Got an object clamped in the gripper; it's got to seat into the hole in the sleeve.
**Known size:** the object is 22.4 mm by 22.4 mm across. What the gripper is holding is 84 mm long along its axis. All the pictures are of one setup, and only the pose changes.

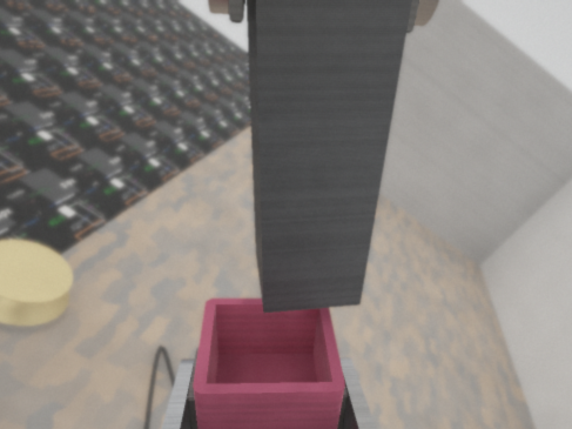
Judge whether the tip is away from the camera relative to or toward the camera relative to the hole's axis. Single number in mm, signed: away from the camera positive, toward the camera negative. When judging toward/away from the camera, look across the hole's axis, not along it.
16
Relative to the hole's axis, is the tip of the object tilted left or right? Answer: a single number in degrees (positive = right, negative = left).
2
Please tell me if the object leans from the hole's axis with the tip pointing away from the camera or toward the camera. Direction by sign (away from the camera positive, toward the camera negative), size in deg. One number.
5
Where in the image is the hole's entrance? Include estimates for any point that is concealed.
[268, 339]
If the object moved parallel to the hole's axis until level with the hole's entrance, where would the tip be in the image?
[303, 297]

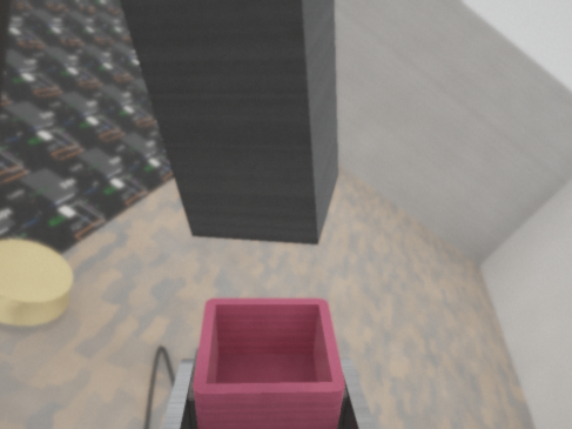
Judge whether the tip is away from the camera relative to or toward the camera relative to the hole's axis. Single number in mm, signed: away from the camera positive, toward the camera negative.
2
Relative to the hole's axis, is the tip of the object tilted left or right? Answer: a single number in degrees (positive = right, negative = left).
9
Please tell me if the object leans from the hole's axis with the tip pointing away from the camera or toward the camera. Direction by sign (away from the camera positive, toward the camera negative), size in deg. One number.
7
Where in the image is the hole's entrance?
[268, 339]
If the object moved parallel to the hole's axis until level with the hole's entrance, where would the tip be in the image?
[266, 332]

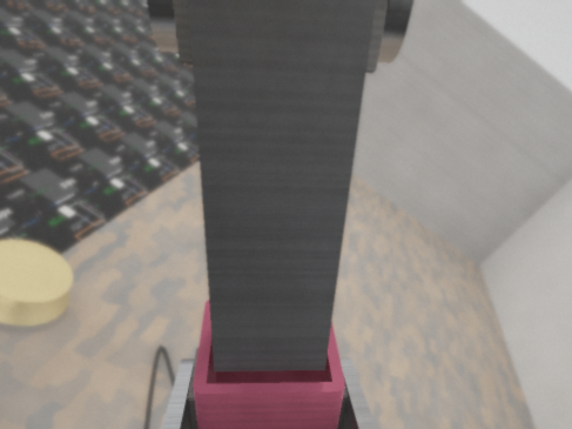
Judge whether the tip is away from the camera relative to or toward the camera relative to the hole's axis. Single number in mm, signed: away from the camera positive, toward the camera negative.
0
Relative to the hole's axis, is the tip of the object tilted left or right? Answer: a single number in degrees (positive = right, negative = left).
0
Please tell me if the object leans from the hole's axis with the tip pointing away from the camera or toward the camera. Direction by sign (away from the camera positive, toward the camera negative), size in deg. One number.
0
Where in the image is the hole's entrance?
[268, 339]
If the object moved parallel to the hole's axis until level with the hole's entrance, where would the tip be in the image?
[268, 339]

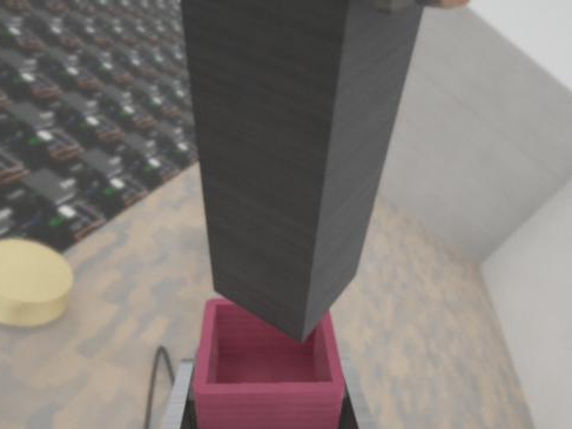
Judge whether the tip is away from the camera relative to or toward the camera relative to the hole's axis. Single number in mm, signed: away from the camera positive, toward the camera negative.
5
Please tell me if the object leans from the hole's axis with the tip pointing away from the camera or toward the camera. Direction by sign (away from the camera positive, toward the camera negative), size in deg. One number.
14
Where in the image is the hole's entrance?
[268, 339]
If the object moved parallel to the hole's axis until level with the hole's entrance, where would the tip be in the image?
[284, 324]

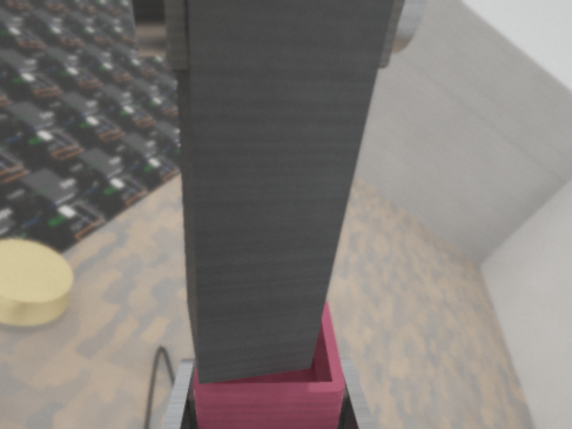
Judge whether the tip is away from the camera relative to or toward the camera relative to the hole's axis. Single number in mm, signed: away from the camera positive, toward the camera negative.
-2
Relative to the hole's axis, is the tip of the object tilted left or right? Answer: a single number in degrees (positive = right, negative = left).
-3
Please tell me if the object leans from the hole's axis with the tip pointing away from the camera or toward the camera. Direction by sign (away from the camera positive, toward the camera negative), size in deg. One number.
5
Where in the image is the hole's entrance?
[268, 339]
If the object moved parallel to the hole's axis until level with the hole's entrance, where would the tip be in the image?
[245, 347]

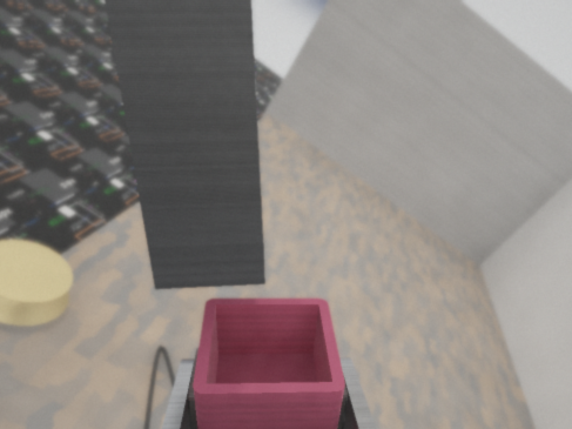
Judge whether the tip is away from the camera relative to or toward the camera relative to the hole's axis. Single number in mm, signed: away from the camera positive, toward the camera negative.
12
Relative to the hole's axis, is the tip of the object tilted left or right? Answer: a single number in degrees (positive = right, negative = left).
3
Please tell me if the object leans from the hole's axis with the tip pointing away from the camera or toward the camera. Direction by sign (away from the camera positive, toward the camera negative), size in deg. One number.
-10
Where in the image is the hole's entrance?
[268, 339]
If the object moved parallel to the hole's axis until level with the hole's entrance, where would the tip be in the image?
[217, 307]
